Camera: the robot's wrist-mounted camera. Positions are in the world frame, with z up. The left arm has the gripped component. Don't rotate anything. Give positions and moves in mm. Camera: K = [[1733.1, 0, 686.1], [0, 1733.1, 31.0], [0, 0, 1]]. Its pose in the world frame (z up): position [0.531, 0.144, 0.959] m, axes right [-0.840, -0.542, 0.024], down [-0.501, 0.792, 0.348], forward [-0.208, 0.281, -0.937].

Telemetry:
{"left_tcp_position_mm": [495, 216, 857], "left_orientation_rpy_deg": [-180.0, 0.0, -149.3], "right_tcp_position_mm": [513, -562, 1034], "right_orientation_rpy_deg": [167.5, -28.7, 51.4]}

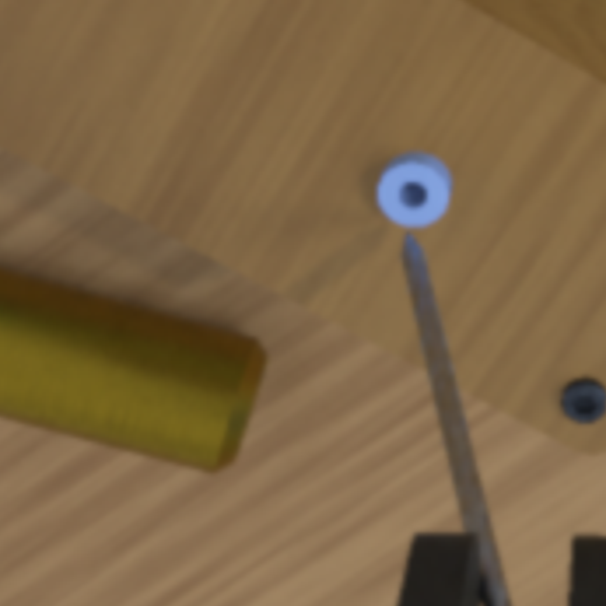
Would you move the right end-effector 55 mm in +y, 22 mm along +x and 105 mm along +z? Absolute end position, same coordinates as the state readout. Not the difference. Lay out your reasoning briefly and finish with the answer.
Now at [513, -562, 1034]
Move by [22, 55, 105]
x: 513 + 22 = 535
y: -562 + 55 = -507
z: 1034 + 105 = 1139
Answer: [535, -507, 1139]

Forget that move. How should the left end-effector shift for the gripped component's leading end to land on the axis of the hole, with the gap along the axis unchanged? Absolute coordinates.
[496, 213, 857]
